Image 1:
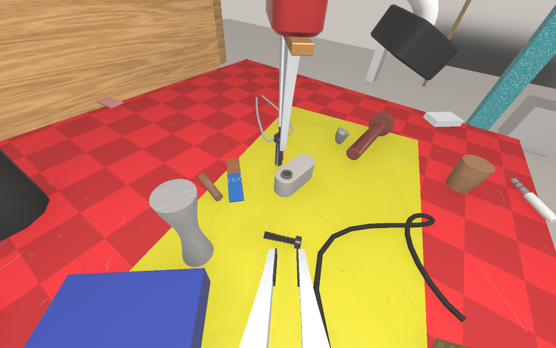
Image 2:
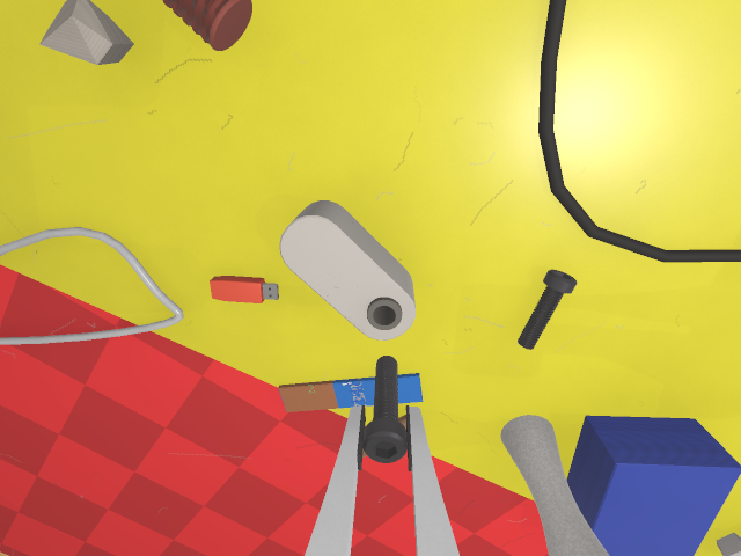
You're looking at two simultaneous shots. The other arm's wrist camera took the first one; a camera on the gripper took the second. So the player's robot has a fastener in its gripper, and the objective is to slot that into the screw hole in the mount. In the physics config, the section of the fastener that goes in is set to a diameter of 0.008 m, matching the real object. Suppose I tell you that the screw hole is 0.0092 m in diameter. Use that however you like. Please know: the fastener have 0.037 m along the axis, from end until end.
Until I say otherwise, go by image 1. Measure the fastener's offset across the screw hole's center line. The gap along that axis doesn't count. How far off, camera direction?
3.1 mm too close to the camera.
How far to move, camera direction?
3.1 mm away from the camera.
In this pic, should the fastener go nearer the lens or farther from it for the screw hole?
Farther
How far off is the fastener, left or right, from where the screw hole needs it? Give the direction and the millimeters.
10.7 mm left
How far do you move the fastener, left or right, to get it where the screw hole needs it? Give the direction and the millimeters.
10.7 mm right
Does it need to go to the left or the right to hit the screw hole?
right
